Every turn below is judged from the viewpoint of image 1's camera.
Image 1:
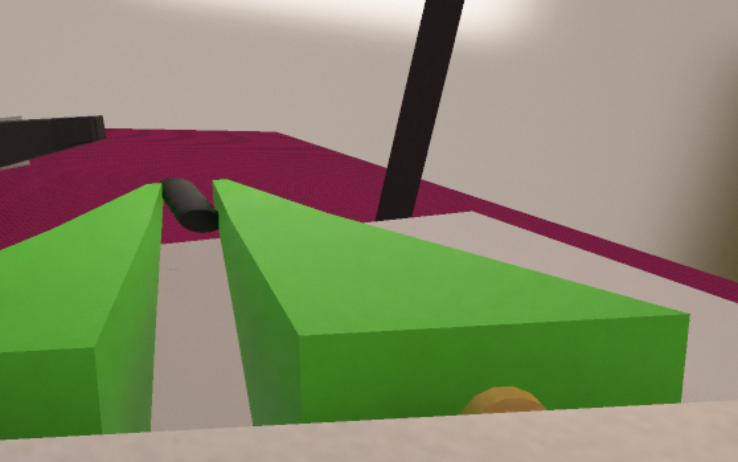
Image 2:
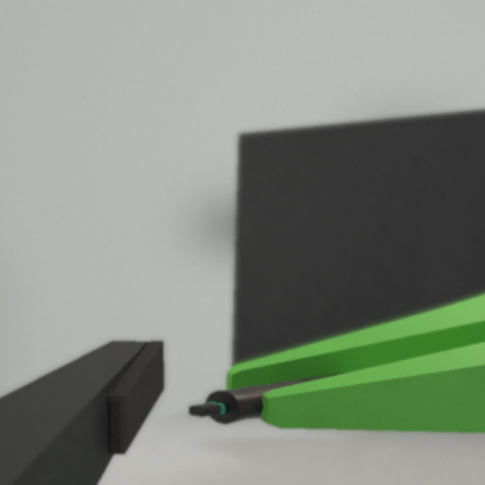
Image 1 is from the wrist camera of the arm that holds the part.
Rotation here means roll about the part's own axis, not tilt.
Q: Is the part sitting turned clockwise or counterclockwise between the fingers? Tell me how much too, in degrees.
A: clockwise, 11 degrees

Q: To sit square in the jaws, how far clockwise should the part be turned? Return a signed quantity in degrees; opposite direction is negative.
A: -11
